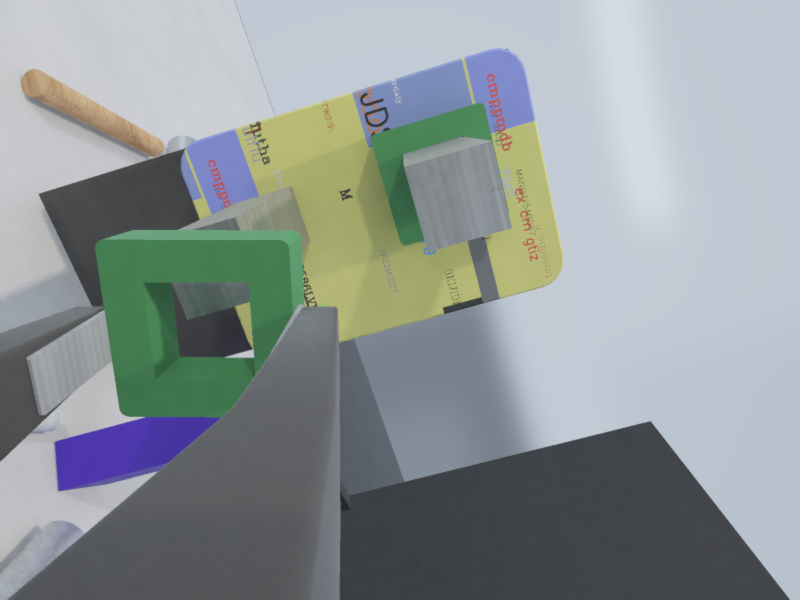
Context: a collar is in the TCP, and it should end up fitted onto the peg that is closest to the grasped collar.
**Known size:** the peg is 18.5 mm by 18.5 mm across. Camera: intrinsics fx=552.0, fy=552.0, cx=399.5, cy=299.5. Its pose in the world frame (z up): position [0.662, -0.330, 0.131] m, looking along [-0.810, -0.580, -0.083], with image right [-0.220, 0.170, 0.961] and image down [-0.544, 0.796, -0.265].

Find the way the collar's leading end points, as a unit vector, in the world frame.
[-0.64, -0.77, 0.00]
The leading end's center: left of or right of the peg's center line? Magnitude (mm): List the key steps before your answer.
Leading end at [221, 313], peg at [210, 269]
Gap along the axis ≈ 9.3 mm
Pushed straight on, it lands at [234, 300]
Its miss has a component of 20.6 px right
Scale that way ≈ 4.56 px/mm
Offset = 20.6 / 4.56 = 4.5 mm
Answer: right, 4.5 mm
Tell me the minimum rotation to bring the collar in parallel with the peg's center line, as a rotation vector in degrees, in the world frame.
[0, 0, 2]
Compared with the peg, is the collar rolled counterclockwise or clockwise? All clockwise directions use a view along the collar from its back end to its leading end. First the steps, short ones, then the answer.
Across its leading end, its midline runs from [213, 229] to [228, 391]
Matched to the peg, that would run from [189, 233] to [250, 388]
So it's rolled about 16° clockwise
Answer: clockwise
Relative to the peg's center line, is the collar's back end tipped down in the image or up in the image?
up
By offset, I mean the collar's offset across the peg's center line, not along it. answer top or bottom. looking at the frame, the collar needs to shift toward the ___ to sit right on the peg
top
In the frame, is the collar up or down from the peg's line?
It's down from the line in the frame.
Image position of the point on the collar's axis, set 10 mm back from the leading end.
[204, 329]
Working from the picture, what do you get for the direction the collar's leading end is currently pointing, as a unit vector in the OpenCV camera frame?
[0.01, -0.27, 0.96]
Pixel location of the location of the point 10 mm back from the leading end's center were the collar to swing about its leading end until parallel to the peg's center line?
[204, 331]
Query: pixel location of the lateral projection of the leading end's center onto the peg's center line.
[195, 281]
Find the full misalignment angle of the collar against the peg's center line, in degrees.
2°
